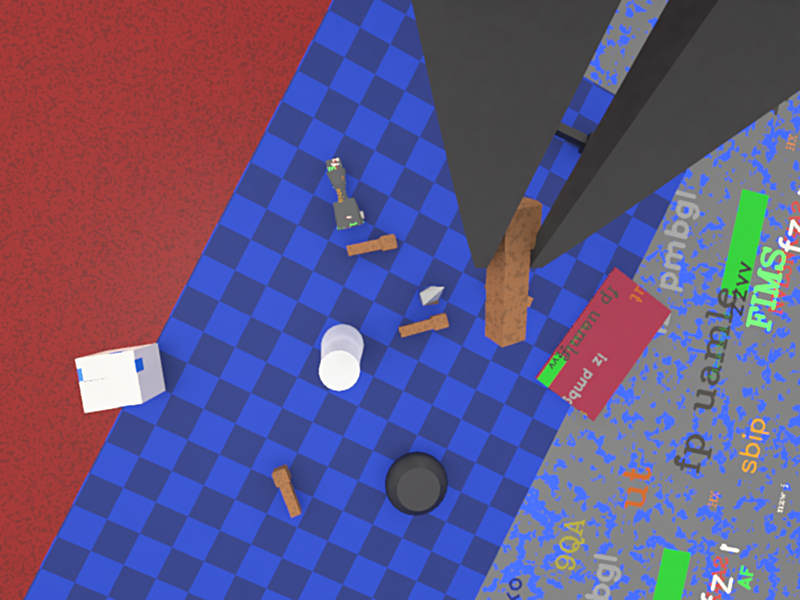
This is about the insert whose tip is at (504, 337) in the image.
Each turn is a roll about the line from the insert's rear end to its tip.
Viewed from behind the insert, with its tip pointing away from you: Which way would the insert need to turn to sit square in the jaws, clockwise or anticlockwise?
Clockwise
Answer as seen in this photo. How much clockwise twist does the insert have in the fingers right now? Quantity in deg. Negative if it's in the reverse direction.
-26
